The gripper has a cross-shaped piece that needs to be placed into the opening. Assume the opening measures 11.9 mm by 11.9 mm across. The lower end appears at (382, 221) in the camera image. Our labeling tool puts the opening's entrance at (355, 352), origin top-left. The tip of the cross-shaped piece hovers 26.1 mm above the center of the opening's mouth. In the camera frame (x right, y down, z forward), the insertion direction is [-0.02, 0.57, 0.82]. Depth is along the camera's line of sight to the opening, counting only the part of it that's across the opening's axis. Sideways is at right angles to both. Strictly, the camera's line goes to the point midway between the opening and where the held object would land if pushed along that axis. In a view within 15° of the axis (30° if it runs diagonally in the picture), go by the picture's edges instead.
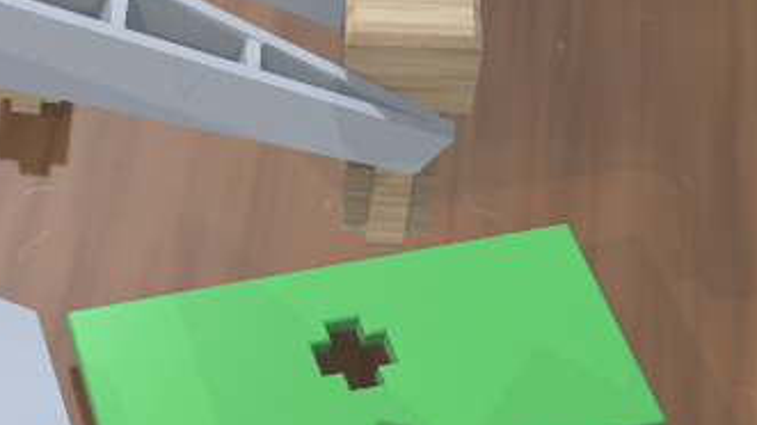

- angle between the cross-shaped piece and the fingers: 62°
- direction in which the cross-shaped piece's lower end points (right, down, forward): [0.06, 0.68, 0.73]
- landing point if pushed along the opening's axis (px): (348, 324)
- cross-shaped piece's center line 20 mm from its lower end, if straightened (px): (413, 128)

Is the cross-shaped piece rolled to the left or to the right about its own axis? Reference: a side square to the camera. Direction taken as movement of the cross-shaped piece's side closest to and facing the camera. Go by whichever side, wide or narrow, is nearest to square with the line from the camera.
right

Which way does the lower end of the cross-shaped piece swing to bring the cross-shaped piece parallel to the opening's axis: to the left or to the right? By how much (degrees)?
7° left

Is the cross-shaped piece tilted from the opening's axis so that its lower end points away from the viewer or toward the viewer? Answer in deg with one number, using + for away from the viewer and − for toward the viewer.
-6

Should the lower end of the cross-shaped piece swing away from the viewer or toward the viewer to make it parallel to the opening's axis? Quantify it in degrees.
6° away

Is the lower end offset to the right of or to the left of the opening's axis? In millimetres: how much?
2.3 mm left

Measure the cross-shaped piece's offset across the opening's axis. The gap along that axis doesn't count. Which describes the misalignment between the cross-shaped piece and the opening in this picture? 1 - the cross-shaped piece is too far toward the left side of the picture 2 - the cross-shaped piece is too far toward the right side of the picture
1

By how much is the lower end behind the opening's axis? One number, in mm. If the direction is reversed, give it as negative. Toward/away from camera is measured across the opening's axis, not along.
4.4

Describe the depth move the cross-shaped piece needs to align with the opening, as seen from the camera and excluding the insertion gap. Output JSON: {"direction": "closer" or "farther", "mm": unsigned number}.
{"direction": "closer", "mm": 4.4}

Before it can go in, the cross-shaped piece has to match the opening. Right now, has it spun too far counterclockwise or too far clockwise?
clockwise

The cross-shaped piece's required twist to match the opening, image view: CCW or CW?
CCW
